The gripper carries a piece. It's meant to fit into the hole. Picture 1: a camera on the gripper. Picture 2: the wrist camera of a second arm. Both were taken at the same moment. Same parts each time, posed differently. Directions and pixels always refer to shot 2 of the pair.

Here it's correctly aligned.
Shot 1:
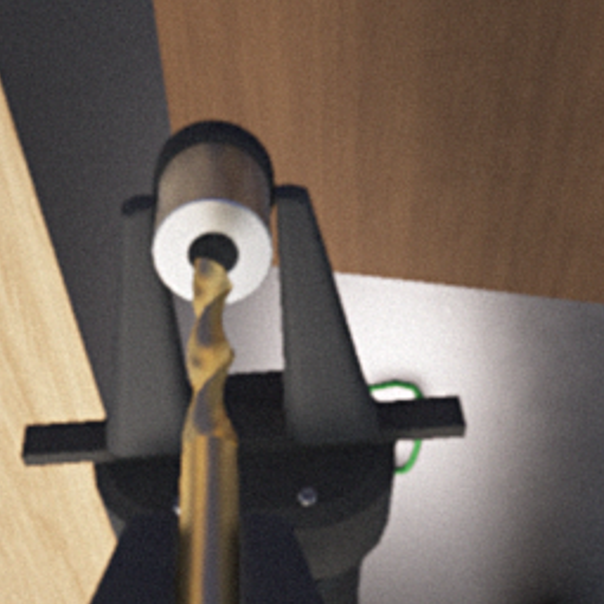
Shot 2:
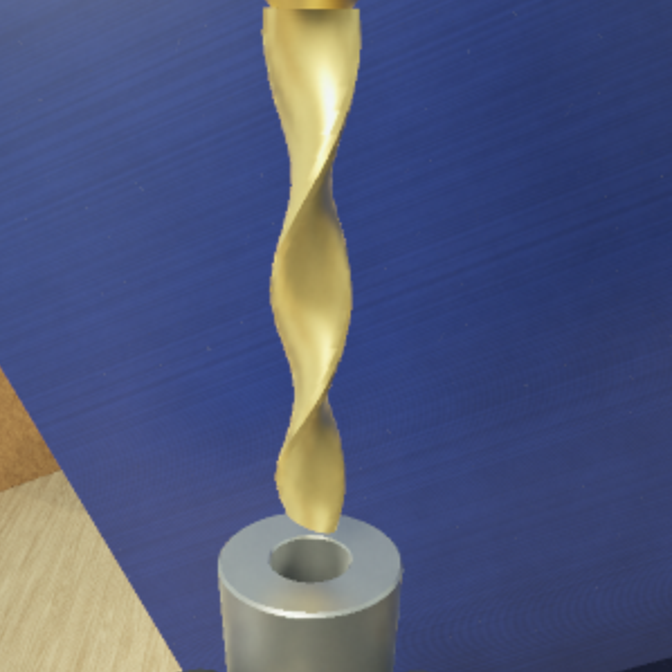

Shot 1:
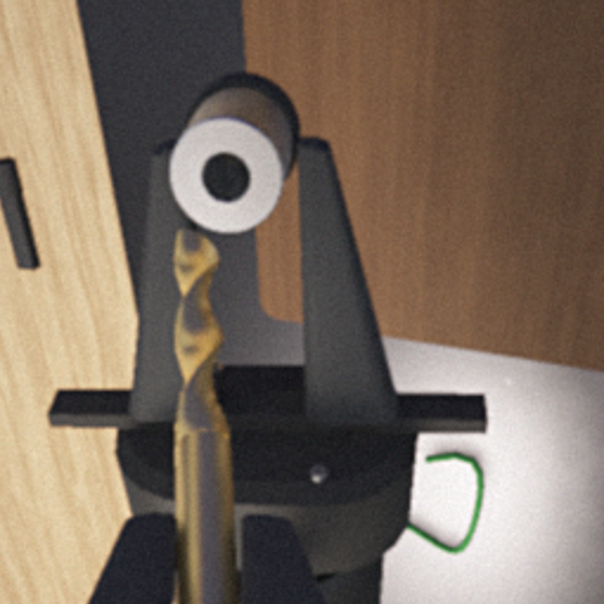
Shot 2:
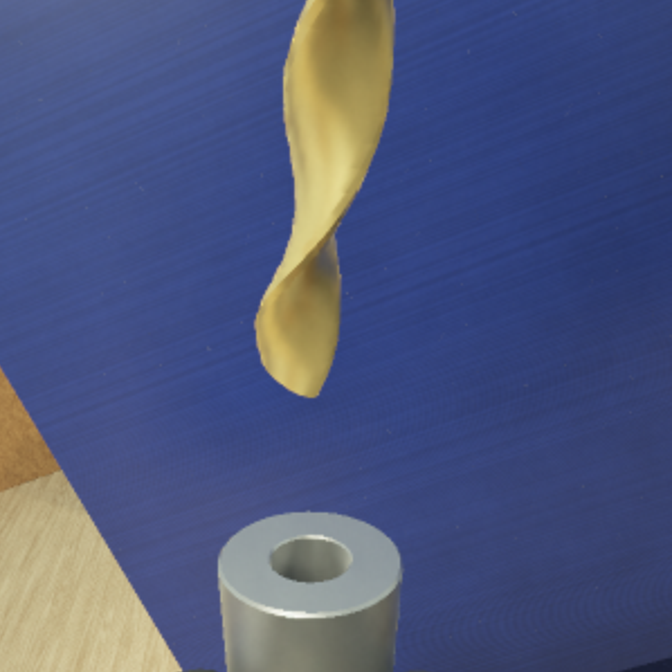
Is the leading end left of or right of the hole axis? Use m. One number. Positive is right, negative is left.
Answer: -0.002
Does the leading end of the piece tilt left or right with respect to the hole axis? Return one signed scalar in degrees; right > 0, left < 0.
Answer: -8.9
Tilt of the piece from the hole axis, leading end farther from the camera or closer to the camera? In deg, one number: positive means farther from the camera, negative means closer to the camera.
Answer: 15.2
